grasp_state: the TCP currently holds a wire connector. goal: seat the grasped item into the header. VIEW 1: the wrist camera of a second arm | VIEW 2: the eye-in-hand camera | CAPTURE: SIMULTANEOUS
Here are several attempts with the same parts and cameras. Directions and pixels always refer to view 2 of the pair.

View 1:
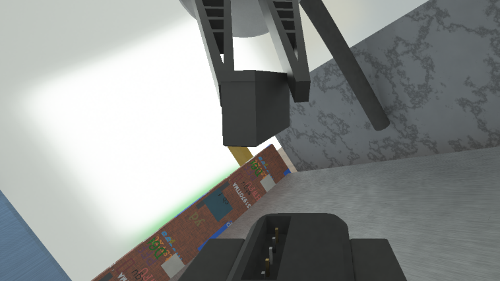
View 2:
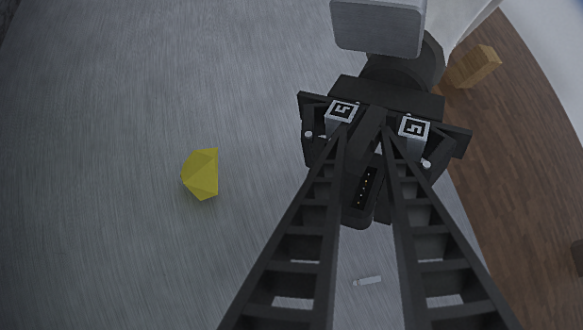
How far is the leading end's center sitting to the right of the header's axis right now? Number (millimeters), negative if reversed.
+1
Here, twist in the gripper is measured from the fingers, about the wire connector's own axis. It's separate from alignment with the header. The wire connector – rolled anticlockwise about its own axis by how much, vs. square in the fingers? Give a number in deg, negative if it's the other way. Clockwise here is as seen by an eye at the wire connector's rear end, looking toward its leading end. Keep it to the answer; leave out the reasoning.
-25.1
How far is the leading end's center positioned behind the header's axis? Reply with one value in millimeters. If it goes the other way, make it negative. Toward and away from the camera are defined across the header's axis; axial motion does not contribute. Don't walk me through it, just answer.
+2
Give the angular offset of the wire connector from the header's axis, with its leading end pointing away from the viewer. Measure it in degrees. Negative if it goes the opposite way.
+3.2
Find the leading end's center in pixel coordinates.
(366, 151)
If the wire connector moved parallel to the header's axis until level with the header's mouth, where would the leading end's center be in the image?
(365, 183)
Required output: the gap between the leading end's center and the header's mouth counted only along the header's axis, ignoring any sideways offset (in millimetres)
28 mm

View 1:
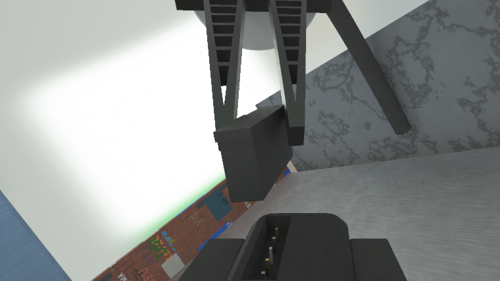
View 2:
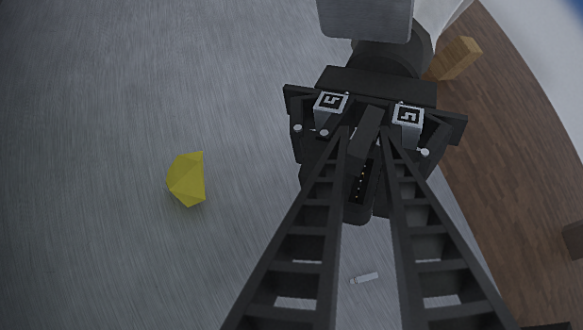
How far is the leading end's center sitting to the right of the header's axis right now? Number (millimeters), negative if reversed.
0
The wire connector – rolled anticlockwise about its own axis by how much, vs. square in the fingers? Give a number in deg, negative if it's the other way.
-19.8
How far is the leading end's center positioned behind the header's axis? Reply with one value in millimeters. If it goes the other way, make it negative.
+3
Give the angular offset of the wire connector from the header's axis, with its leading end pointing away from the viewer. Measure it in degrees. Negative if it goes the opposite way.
+1.0
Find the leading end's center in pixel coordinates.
(361, 151)
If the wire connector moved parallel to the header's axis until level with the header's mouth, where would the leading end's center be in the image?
(360, 173)
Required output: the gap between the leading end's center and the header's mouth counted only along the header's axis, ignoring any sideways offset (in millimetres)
18 mm

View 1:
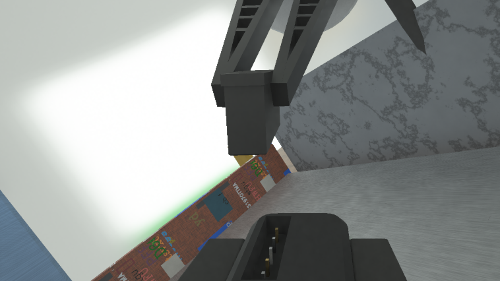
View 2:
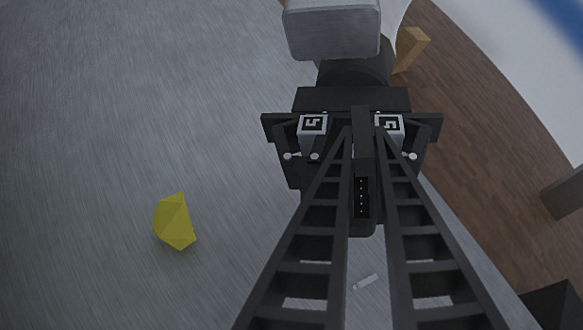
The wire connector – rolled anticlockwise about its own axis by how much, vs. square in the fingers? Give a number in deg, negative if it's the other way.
+3.8
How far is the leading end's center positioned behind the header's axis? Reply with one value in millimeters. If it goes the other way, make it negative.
+5
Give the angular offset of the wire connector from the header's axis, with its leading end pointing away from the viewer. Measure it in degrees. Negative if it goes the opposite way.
0.0
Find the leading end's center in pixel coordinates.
(361, 151)
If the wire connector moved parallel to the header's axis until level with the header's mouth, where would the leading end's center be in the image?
(361, 184)
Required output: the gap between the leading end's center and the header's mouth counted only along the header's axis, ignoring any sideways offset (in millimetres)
28 mm

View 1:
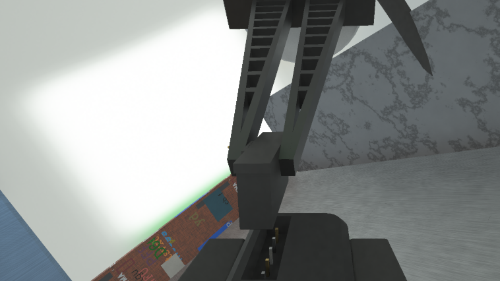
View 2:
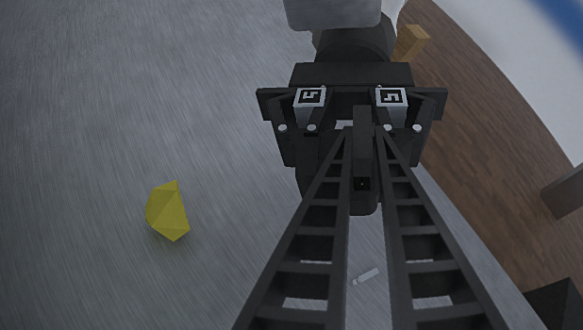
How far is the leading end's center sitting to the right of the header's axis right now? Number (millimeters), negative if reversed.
0
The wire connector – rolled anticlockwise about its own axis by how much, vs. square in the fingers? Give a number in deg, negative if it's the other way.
0.0
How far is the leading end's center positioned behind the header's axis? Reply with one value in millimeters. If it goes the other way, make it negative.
0
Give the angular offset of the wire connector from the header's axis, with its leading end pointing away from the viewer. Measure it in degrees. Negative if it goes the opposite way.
0.0
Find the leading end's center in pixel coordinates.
(362, 151)
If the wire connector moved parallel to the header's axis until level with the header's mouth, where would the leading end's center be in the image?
(361, 165)
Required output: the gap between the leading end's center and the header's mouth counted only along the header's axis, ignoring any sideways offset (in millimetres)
11 mm

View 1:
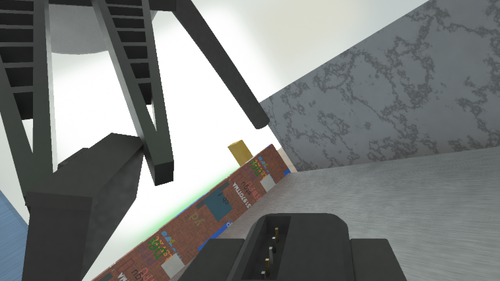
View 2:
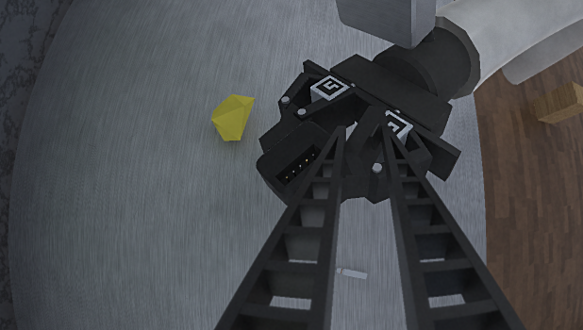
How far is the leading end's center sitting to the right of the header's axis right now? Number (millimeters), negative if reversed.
+32
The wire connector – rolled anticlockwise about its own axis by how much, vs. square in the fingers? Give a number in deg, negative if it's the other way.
-25.7
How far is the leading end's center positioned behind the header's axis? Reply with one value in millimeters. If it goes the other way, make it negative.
-11
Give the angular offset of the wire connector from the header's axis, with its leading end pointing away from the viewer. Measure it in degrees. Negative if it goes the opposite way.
-12.2
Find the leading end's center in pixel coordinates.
(372, 153)
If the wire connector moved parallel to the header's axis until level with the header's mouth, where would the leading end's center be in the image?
(371, 171)
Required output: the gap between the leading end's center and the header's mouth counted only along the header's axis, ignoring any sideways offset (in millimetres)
15 mm
